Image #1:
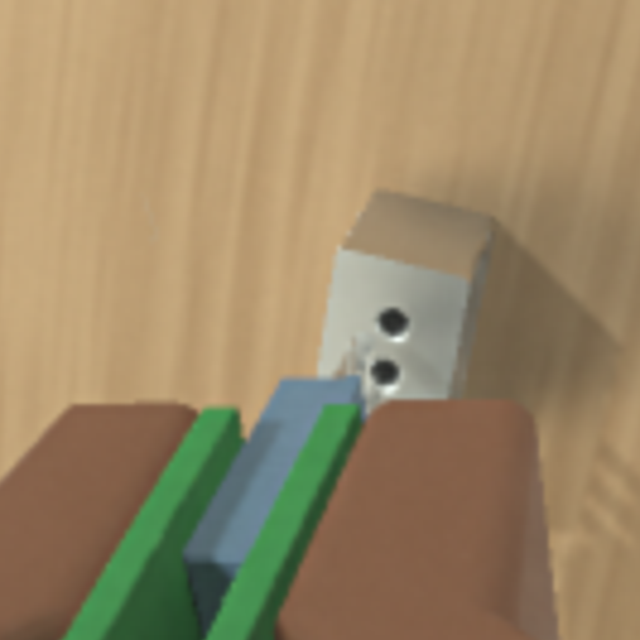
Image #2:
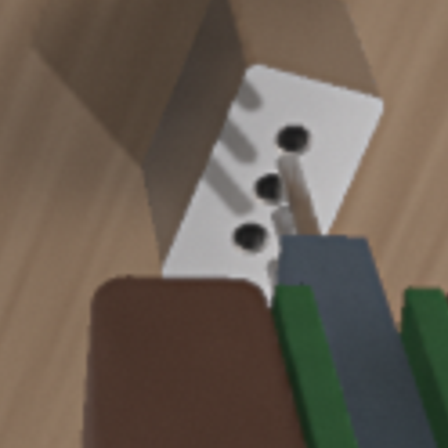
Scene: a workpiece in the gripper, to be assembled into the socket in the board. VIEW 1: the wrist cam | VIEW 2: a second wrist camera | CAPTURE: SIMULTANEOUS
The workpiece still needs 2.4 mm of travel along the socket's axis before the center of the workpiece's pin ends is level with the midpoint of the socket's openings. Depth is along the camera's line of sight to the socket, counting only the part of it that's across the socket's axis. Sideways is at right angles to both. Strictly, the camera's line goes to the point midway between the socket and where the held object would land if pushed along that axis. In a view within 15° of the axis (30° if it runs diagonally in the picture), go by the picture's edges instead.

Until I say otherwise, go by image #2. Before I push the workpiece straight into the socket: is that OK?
No. Turn the workpiece 16° clockwise, as seen from its tail end. Then guide it straight in.
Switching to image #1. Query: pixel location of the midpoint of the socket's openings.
x=384, y=375
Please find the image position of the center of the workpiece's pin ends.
x=372, y=395
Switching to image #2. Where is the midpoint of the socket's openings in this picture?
x=271, y=190
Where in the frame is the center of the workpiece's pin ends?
x=282, y=216
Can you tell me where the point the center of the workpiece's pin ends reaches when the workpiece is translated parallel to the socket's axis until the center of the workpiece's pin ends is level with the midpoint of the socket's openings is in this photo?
x=275, y=188
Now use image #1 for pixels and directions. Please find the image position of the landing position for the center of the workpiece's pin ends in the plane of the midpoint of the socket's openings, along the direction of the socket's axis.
x=380, y=376
